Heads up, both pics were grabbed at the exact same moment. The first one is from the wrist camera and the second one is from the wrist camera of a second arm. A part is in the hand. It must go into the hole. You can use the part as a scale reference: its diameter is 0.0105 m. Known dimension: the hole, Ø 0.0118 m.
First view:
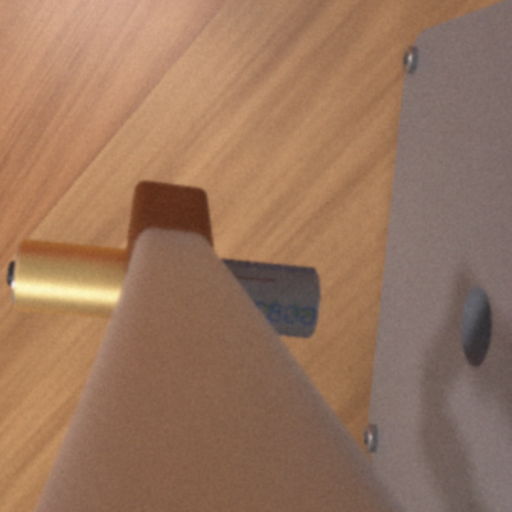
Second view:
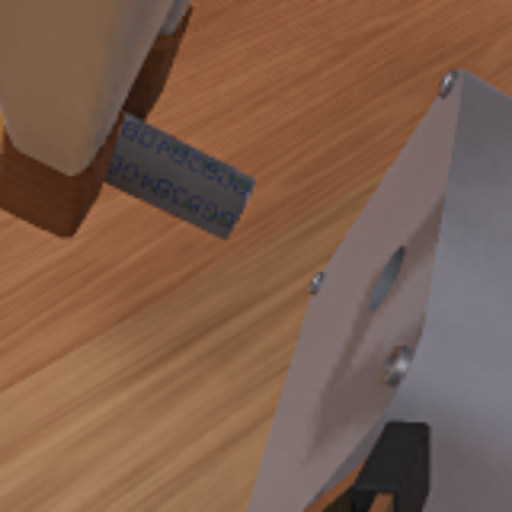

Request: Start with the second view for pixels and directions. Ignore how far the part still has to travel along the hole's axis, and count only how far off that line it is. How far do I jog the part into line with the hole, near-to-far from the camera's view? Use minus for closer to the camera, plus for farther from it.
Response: -1.6 mm

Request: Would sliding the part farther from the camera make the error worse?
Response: Yes

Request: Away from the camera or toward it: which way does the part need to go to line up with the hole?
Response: toward
